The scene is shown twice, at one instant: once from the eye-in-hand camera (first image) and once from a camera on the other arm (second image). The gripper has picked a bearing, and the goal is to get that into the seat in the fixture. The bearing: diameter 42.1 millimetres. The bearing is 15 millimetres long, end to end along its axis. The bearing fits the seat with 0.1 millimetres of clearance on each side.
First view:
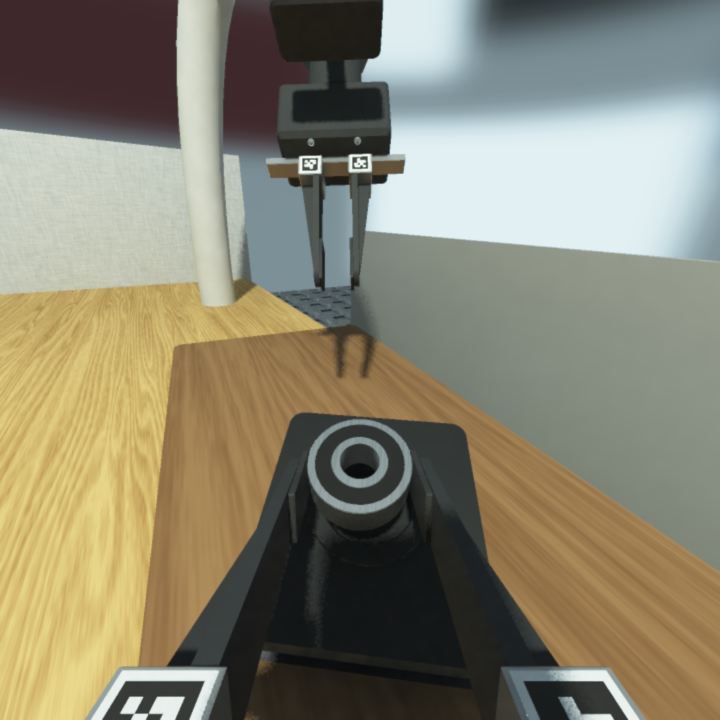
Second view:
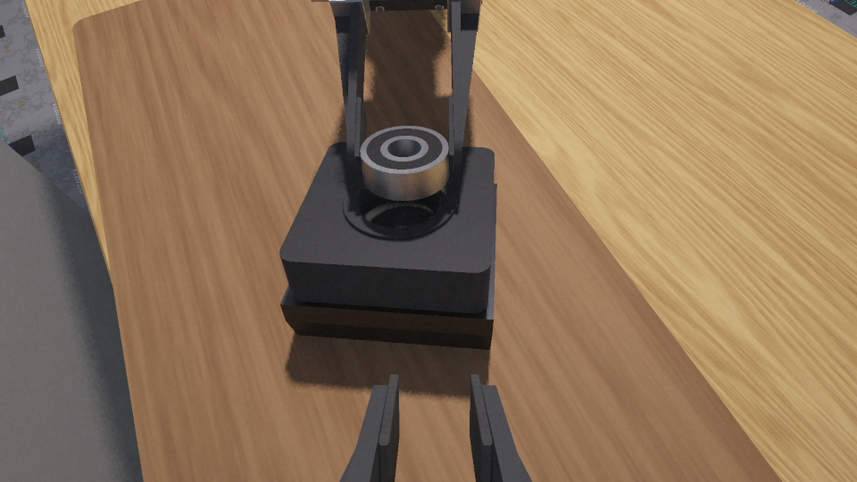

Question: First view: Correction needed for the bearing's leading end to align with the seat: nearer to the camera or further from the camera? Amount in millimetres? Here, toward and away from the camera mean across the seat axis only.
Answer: 0.6 mm further
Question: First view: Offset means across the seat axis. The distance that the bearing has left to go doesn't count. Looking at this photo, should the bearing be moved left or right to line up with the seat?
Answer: It should be moved right.
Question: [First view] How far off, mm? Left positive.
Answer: 4.2 mm
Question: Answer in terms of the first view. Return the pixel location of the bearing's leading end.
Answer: [359, 479]
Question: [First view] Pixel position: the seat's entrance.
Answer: [368, 494]
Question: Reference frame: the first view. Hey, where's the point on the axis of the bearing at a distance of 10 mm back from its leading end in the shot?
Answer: [359, 467]
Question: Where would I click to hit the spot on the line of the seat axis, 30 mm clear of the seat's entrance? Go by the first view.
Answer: [370, 459]
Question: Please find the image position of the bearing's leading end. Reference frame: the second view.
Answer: [406, 174]
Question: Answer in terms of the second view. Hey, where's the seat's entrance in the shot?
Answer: [399, 199]
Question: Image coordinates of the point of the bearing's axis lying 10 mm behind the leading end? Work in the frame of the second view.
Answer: [405, 157]
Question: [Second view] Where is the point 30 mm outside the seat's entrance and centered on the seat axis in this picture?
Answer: [395, 148]
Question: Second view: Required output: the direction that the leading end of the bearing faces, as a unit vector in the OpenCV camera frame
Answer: [0.03, 0.74, 0.68]
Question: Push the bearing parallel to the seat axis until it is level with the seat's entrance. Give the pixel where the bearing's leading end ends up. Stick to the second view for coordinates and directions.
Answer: [407, 198]
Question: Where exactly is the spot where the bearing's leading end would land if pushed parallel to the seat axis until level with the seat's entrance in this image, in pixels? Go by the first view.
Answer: [359, 495]
